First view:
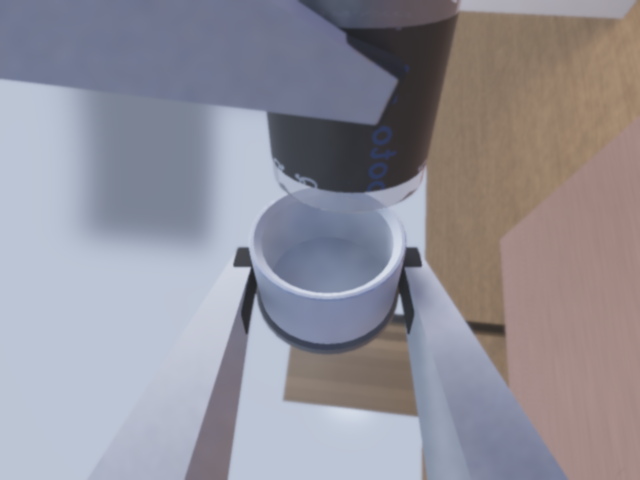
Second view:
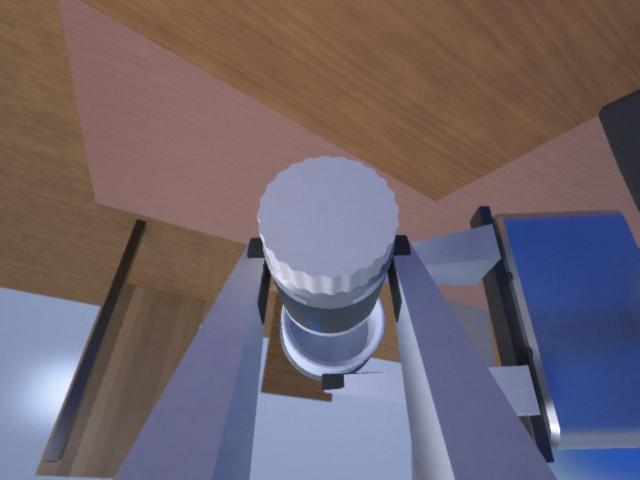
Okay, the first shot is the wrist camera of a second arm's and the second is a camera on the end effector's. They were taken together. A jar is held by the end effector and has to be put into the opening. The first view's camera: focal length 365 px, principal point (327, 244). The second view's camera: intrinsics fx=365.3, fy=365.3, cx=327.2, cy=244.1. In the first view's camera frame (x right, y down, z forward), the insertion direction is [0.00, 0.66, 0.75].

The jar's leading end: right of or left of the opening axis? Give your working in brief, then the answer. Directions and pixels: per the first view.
Leading end at (347, 172), opening at (327, 233)
Gap along the axis ≈ 19.1 mm
Pushed straight in, it lands at (345, 224)
Its miss has a component of 17.2 px right
Scale that way ≈ 3.43 px/mm
Offset = 17.2 / 3.43 = 5.0 mm
=> Right
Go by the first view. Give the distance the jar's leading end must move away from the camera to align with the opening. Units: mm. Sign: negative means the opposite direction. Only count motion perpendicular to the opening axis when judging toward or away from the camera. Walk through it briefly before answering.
The first view: leading end at (347, 172), opening at (327, 233)
The second view: leading end at (329, 289), opening at (333, 315)
Let g be the gap along the axis, d the offset away from the first view's camera, and s the offset to the right in the first view
s ≈ 5.0 mm
In the first view it looks 15.6 mm out along the axis: 0.68 g + 0.73 d - 0.03 s = 15.6
In the second view it looks -5.2 mm across the axis (right is positive): -0.94 d - 0.34 s = -5.2
Solving: g = 19.2 mm, d = 3.7 mm
=> -3.7
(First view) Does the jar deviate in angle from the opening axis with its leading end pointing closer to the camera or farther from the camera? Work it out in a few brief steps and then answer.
If it were straight, the jar would be seen about 52° from end-on
It's seen about 58° from end-on
Its rear end leans 58 - 52 = 6° farther from the camera, so its leading end points closer to the camera
=> Closer
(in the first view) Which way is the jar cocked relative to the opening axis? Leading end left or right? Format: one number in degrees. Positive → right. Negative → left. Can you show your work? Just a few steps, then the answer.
Leading end at (347, 172)
30 mm back along its center line: (354, 42)
If it were straight, that would be at (353, 47)
The difference has a component of 0.5 px right
At about 5.08 px/mm, that's 0.5 / 5.08 = 0.1 mm
Its rear end leans asin(0.1 / 30) = 0° that way
=> 0
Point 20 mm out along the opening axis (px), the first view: (327, 178)
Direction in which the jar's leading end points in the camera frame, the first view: [-0.01, 0.73, 0.69]
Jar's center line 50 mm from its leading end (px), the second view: (328, 227)
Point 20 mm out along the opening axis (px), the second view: (339, 301)
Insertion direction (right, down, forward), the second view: [-0.09, 0.44, 0.89]
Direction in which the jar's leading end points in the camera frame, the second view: [0.01, 0.45, 0.89]
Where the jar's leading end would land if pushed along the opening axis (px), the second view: (325, 303)
